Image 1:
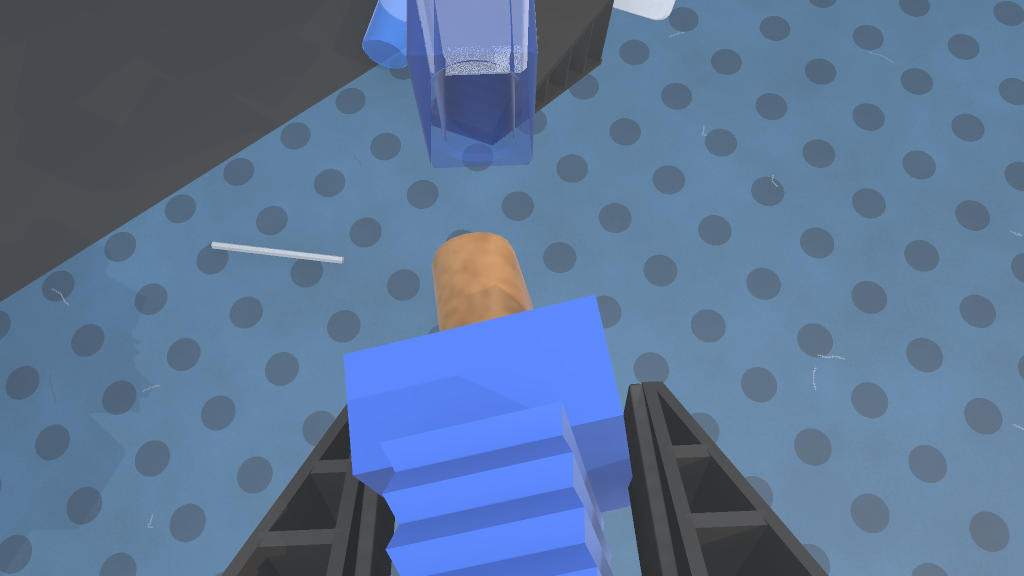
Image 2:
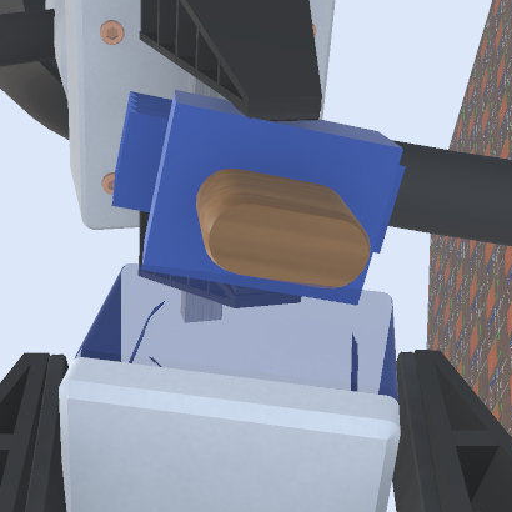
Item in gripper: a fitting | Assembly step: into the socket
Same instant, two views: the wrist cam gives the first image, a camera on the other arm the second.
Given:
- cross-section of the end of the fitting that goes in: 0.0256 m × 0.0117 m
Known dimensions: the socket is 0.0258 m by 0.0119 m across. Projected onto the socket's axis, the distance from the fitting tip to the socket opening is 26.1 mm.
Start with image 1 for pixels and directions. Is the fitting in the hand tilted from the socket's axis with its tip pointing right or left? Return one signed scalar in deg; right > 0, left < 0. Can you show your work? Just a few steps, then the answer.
Tip at (484,280)
30 mm back along its center line: (517,480)
If it were straight, that would be at (490,492)
The difference has a component of 26.2 px right
At about 7.75 px/mm, that's 26.2 / 7.75 = 3.4 mm
Its tail end leans asin(3.4 / 30) = 7° that way, so its tip points left
Final answer: -7
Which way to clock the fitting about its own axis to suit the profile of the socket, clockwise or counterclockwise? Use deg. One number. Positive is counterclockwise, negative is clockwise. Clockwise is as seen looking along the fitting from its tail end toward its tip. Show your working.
Across its tip, its midline runs from (447,289) to (520,272)
Matched to the socket, that would run from (446,286) to (521,275)
So it's rolled about 9° counterclockwise
Final answer: -9
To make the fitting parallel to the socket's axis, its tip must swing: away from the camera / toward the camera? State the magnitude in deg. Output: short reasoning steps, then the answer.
If it were straight, the fitting would be seen about 70° from end-on
It's seen about 57° from end-on
Its tail end leans 70 - 57 = 13° toward the camera, so its tip points away from the camera
Final answer: 13° toward
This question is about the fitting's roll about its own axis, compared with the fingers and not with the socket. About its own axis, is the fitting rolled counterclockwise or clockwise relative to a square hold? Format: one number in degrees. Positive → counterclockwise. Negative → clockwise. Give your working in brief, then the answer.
Across its tip, its midline runs from (447,289) to (520,272)
Square in the fingers, that would run from (446,286) to (521,275)
So it's rolled about 10° counterclockwise
Final answer: 10
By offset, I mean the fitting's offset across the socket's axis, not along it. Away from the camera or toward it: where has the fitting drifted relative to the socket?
Away from it
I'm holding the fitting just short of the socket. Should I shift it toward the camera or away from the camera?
I should shift it toward the camera.
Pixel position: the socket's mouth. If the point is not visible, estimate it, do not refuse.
(477,117)
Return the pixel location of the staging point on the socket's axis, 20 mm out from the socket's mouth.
(480,235)
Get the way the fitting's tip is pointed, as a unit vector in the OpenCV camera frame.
[-0.16, -0.83, 0.53]
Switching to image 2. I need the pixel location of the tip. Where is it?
(289,247)
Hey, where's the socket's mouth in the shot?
(251,340)
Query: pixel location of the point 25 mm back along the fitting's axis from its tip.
(265,196)
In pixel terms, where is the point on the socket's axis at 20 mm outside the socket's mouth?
(267,263)
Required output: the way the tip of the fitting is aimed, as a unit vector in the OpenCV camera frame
[0.11, 0.34, -0.93]
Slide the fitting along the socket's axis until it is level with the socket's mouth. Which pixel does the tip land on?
(272,344)
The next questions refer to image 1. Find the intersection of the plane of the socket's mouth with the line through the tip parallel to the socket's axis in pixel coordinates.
(479,126)
